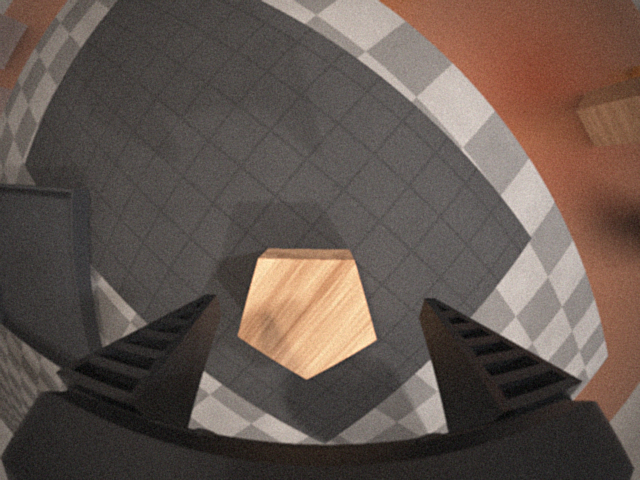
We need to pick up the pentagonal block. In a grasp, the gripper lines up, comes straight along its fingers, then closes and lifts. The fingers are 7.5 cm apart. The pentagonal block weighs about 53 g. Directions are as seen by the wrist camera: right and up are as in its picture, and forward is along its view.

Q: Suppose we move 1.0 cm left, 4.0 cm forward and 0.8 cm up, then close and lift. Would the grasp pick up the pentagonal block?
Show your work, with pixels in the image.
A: Open fingertips: [227, 271] and [375, 275]
Their height above the table: 2.0 cm
Way in: clear.
The fingers overlap it by 0.5 cm from their tips.
Width at the pads: 5.5 cm
Once gripped, the pads press on it about 20° from head-on.
Weight: about 53 g
Center of mass: [307, 310]
The pads can hold that.
Answer: Yes.

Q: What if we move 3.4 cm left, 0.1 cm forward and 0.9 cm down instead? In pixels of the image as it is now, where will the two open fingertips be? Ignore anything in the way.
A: [150, 318] and [330, 333]

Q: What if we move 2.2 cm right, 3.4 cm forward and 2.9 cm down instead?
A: [288, 345] and [432, 342]
